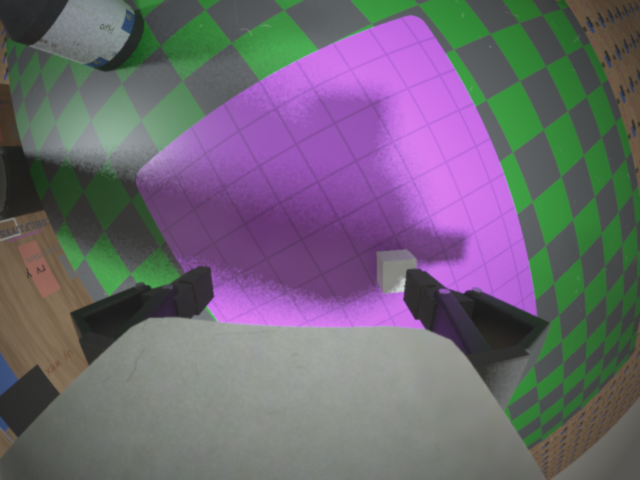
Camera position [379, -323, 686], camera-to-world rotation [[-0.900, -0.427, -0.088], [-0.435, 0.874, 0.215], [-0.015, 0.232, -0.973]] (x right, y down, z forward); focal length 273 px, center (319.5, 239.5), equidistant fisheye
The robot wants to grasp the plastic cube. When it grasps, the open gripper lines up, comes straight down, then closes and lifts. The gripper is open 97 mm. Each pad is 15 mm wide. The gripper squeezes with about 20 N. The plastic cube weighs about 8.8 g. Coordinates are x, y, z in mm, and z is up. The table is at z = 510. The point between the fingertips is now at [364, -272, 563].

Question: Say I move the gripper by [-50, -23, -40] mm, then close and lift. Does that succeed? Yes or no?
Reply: Yes

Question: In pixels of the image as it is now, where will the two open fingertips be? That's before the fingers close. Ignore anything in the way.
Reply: [320, 262] and [463, 261]

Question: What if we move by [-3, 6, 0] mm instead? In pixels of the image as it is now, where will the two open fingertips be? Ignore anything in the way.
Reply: [214, 293] and [403, 296]

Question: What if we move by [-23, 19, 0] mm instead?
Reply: [240, 329] and [419, 329]
